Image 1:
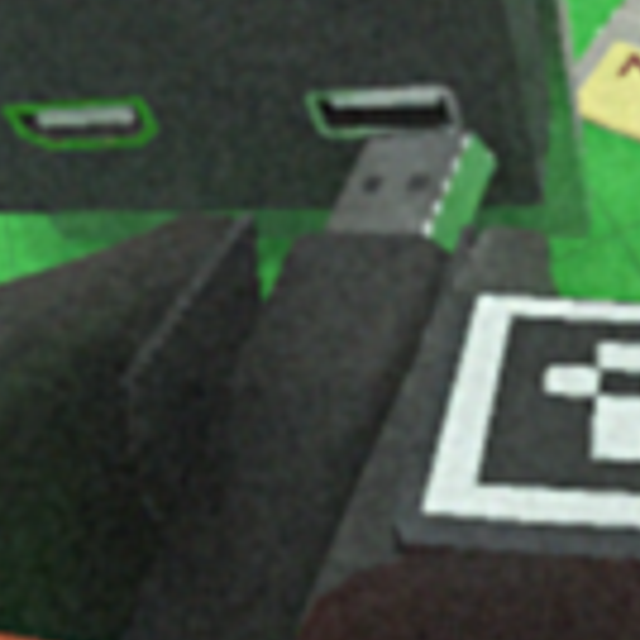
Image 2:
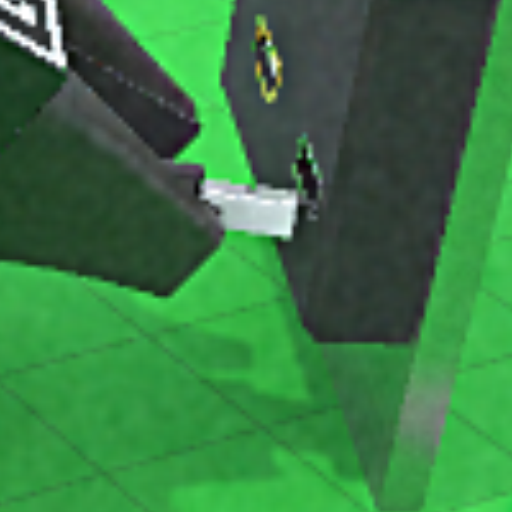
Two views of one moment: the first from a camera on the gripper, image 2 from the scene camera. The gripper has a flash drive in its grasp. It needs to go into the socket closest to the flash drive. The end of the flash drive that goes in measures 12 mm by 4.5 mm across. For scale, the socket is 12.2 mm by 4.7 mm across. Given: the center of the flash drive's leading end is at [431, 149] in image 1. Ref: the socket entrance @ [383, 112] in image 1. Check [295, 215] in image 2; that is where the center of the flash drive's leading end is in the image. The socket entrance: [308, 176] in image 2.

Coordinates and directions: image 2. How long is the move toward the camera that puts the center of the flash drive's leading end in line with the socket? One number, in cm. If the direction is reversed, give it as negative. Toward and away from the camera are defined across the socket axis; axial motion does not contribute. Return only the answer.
-0.19

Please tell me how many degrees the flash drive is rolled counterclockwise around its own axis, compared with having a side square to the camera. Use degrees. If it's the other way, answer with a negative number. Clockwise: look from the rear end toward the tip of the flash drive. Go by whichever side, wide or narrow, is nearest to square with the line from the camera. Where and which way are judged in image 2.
-7

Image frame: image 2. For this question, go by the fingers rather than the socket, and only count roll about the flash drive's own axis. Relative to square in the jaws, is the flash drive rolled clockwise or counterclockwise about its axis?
counterclockwise

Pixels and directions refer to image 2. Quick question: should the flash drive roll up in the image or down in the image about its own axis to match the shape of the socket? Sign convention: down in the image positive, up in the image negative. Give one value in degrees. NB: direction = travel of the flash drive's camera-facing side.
21

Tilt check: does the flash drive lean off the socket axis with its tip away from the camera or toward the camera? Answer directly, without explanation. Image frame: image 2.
toward

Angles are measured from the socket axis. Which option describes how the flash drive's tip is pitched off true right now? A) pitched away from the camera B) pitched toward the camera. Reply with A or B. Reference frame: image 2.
B
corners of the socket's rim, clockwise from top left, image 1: [313, 97], [445, 93], [454, 127], [326, 130]
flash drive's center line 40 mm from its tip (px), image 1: [249, 559]
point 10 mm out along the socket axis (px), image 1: [365, 203]
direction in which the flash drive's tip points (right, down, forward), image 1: [0.29, -0.83, 0.48]
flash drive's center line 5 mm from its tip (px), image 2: [254, 209]
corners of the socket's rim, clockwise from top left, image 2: [302, 136], [320, 183], [313, 216], [296, 169]
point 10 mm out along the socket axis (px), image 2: [227, 174]
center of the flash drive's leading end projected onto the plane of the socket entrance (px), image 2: [308, 215]
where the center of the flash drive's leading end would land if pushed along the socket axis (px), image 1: [433, 135]
